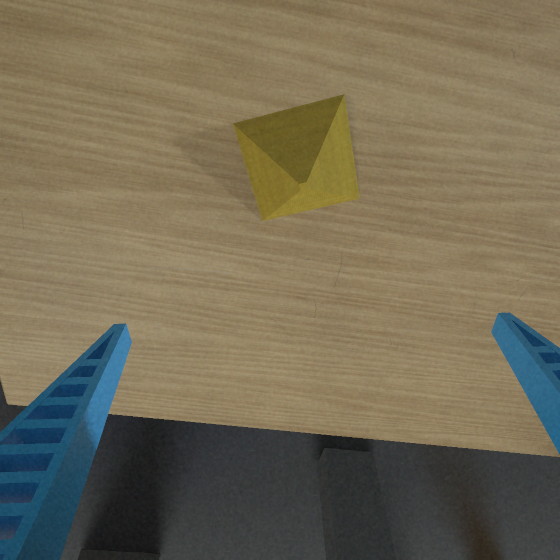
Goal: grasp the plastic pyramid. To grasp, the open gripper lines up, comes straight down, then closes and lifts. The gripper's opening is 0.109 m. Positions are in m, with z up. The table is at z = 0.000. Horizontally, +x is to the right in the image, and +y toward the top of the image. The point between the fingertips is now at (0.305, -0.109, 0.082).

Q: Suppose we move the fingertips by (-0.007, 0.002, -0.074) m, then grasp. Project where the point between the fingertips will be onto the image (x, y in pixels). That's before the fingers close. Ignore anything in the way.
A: (282, 211)

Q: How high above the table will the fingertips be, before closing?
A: 0.008 m

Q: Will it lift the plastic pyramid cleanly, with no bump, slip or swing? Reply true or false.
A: false
